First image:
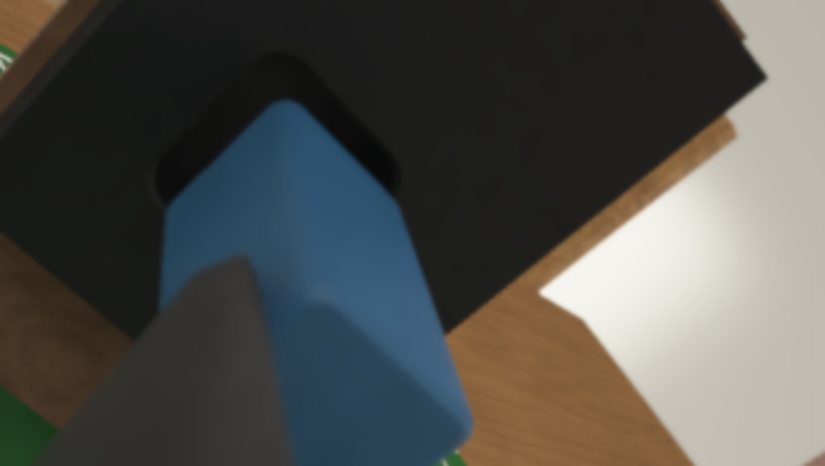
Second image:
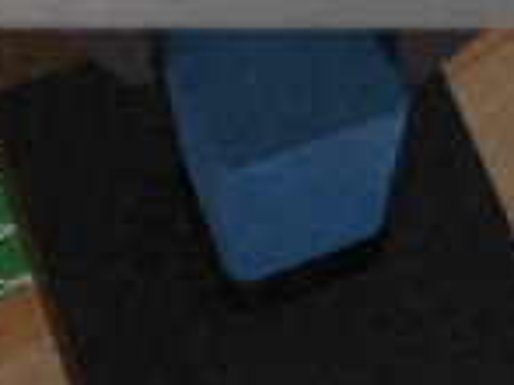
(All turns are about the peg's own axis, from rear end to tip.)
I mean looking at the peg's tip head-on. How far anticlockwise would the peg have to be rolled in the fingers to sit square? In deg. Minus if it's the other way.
21
